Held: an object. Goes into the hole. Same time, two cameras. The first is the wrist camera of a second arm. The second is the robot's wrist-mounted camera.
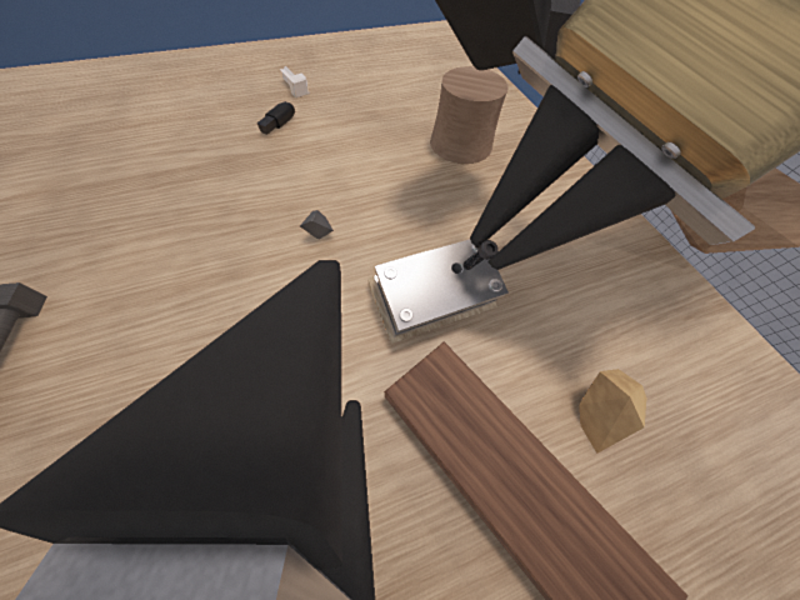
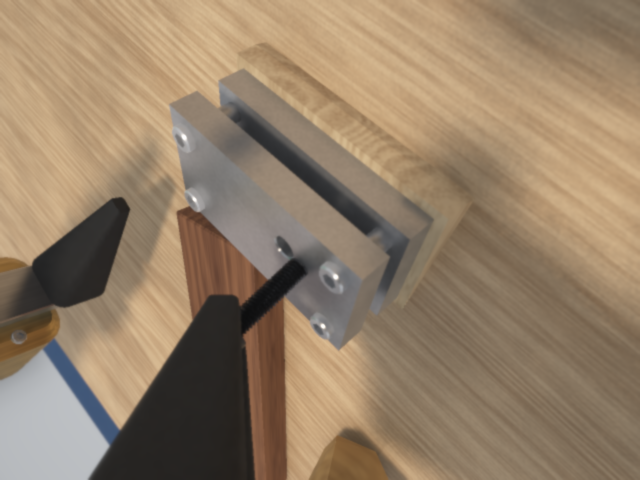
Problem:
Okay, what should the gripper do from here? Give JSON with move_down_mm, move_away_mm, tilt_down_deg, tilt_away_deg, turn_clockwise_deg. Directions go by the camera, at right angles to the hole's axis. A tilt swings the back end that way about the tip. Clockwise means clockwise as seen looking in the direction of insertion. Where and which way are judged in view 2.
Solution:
{"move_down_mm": -5.1, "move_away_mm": 1.8, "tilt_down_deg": -6, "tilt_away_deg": -3, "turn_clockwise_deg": 0}
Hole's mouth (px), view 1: (457, 268)
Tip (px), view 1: (467, 265)
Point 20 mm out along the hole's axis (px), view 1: (471, 250)
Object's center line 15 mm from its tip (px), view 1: (481, 254)
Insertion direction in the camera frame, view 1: [-0.12, 0.27, 0.95]
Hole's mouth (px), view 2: (283, 247)
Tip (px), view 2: (299, 266)
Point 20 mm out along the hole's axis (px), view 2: (206, 303)
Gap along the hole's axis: 0.4 mm
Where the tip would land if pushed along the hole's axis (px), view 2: (301, 265)
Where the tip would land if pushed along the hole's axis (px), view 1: (467, 265)
